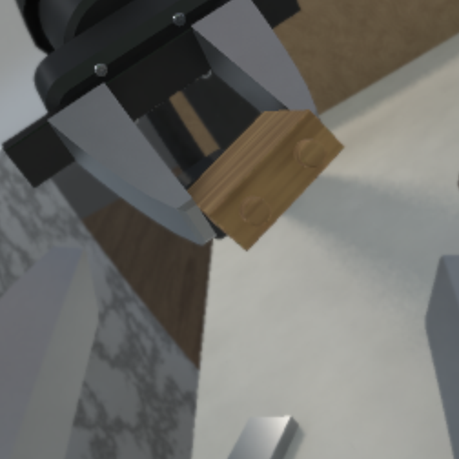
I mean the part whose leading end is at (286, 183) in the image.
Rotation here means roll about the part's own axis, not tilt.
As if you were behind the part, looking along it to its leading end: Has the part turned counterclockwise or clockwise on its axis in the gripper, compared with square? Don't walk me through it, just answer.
Clockwise

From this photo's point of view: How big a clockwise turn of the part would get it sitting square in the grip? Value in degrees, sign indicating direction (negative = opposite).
11

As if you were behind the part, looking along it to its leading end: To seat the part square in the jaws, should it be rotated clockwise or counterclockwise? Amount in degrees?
Counterclockwise, 11 deg
